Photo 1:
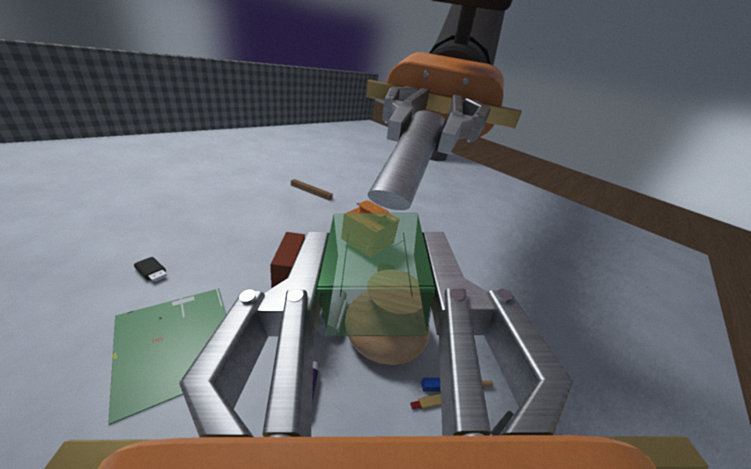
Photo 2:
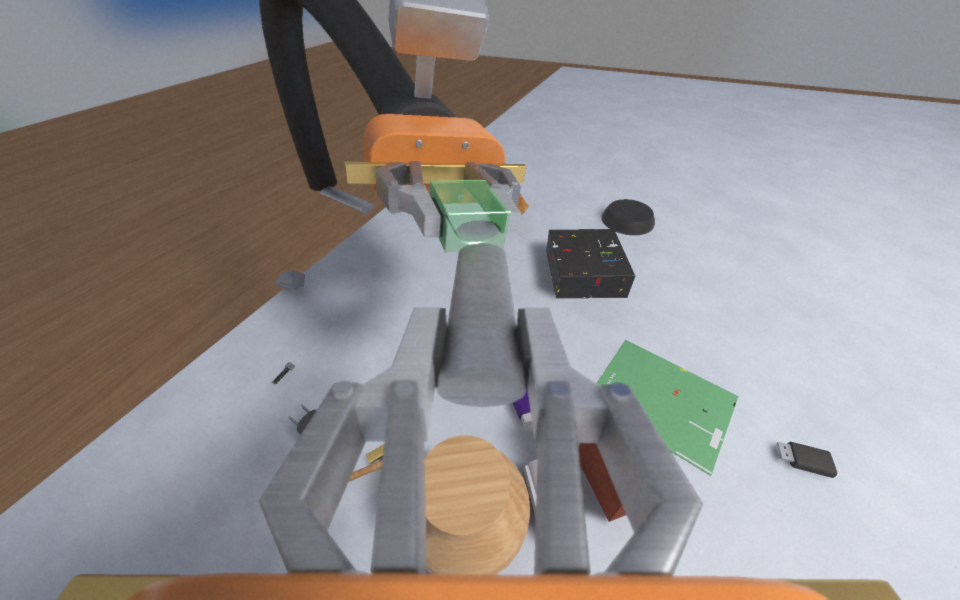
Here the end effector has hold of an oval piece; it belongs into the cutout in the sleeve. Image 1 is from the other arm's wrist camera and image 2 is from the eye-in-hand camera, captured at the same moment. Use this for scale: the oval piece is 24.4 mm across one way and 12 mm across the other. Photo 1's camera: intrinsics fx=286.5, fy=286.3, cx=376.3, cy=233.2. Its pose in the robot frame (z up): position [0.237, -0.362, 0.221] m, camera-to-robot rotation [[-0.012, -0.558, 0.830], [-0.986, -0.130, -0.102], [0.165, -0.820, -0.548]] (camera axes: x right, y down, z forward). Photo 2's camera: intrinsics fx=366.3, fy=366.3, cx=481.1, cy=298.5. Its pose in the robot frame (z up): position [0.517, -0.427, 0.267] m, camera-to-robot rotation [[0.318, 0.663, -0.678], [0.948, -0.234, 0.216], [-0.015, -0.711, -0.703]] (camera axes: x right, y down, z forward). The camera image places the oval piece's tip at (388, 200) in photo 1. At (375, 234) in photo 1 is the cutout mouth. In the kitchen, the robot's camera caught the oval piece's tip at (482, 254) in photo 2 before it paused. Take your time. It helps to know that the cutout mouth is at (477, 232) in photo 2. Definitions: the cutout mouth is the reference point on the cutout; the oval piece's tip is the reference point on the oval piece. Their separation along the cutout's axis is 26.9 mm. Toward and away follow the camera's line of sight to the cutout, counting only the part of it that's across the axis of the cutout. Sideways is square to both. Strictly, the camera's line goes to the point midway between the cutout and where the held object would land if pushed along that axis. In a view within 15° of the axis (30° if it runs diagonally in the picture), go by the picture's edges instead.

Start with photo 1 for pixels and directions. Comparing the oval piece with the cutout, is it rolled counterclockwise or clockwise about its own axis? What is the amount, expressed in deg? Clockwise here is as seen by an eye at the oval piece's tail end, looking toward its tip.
5° counterclockwise

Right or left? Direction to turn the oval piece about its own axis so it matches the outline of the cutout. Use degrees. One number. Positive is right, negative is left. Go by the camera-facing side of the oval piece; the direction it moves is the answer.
-5

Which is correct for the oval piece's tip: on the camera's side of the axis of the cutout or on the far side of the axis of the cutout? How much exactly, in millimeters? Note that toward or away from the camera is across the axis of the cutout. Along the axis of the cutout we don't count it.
2.8 mm to the camera's side

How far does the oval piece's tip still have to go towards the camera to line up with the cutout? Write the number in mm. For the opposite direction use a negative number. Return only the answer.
-2.8

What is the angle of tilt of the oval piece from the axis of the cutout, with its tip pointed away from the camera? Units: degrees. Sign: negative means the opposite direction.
10

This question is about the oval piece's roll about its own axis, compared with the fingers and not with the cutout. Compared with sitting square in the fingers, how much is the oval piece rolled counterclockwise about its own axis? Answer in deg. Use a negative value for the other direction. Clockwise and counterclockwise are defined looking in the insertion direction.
0

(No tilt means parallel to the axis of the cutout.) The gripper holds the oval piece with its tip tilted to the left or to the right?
The tip is tilted to the left.

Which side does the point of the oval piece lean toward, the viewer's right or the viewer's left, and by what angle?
The viewer's left, 20°

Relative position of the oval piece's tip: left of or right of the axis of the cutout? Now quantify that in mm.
7.1 mm right

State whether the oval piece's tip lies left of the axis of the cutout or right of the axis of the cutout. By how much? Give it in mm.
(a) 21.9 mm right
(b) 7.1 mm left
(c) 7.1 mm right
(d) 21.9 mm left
c
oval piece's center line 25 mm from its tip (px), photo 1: (401, 174)
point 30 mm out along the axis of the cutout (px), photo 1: (375, 202)
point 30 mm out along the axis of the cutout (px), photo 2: (495, 261)
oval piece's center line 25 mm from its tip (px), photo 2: (482, 274)
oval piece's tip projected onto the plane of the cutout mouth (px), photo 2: (467, 228)
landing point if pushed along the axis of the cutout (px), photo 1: (390, 229)
